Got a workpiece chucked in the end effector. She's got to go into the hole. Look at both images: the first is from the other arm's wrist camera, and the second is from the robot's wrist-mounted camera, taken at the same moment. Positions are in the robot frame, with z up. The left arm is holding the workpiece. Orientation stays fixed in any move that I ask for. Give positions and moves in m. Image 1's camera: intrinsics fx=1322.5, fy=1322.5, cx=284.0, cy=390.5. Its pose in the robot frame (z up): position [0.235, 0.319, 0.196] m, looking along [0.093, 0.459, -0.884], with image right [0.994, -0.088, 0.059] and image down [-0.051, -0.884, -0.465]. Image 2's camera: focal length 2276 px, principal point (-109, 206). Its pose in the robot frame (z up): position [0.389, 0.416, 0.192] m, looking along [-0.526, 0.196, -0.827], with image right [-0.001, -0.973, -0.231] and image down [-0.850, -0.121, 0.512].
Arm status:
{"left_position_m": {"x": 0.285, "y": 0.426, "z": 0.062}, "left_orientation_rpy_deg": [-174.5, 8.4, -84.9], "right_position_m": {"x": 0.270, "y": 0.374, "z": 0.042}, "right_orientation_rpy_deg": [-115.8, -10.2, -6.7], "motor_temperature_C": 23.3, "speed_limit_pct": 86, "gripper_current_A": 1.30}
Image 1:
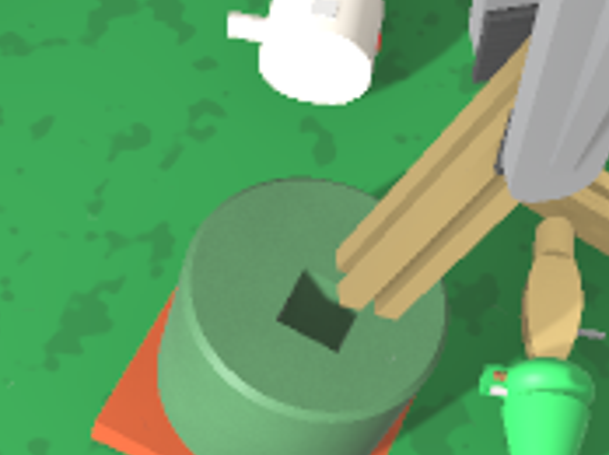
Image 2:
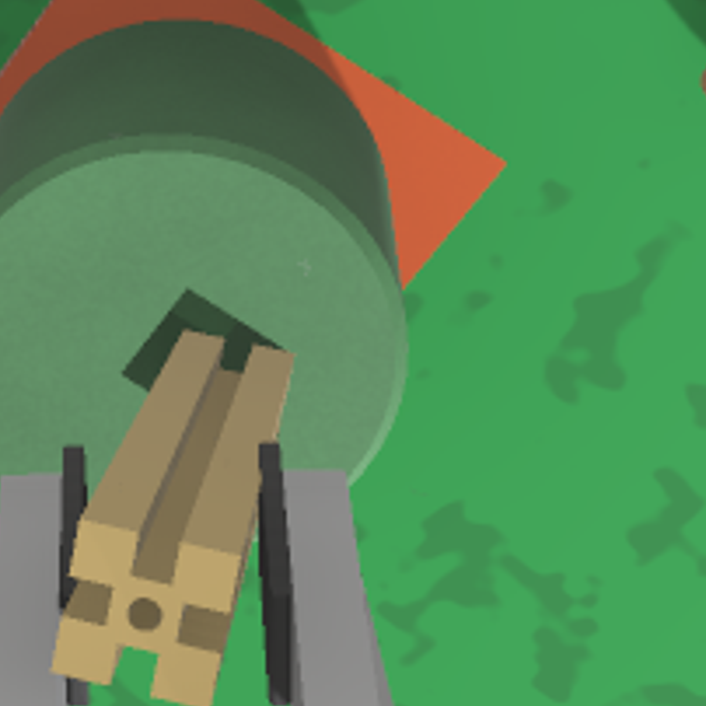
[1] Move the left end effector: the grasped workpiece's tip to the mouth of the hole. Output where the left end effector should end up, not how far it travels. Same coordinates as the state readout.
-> {"x": 0.279, "y": 0.429, "z": 0.050}
